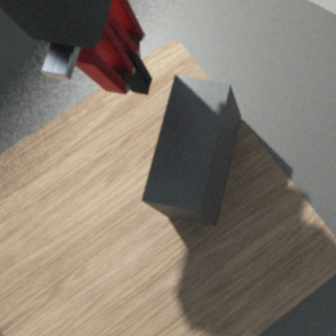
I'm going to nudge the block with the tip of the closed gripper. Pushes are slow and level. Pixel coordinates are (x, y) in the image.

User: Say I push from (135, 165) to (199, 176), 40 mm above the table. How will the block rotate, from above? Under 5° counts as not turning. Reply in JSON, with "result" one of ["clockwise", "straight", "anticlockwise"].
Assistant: {"result": "anticlockwise"}
